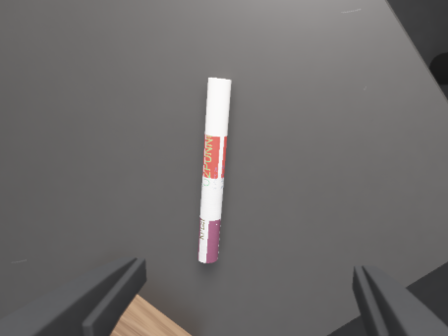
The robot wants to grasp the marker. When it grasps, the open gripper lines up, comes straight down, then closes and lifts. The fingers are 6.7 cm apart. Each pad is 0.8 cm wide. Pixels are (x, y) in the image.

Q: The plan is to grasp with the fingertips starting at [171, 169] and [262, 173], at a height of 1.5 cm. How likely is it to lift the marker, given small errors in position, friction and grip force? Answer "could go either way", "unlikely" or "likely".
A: unlikely
